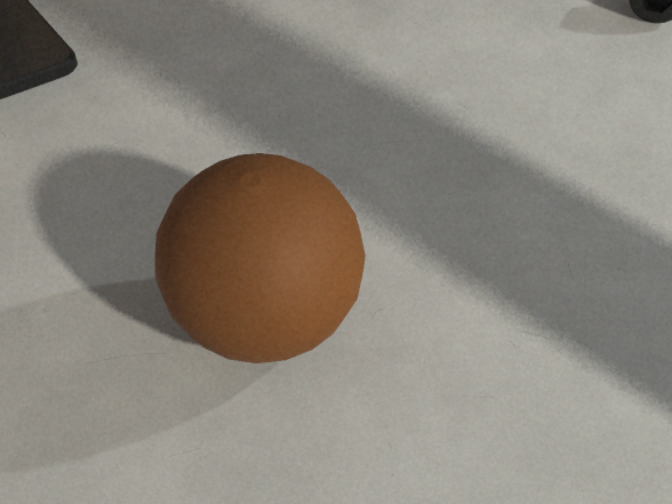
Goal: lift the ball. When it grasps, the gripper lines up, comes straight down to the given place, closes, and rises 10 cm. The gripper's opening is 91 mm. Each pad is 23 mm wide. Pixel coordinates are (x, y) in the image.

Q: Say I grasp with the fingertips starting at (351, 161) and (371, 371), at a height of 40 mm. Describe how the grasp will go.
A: It slips out as the fingers close.
